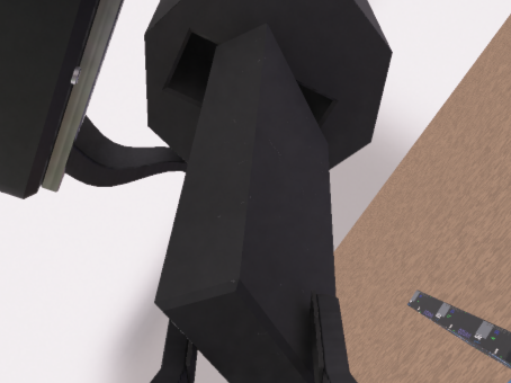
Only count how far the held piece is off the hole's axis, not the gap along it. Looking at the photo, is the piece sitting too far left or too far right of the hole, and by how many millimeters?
Too far right, 7.3 mm

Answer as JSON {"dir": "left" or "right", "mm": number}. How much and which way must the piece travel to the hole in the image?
{"dir": "left", "mm": 7.3}

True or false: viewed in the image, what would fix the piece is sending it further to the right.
False

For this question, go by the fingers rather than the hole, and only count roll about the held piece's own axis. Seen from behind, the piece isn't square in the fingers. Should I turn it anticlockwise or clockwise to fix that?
clockwise

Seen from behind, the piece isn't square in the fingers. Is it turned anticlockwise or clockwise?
anticlockwise

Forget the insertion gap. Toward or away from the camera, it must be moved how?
Away from the camera

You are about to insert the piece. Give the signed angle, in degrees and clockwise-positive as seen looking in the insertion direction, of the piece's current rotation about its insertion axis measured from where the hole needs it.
+36°

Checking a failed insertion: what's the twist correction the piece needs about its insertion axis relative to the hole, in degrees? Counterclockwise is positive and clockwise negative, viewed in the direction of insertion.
36°

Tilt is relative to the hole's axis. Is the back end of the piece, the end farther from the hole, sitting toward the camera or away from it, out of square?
Away from it

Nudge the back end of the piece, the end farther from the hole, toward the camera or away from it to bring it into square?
Toward the camera

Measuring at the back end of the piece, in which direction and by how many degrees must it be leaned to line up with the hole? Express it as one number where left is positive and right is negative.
-3°
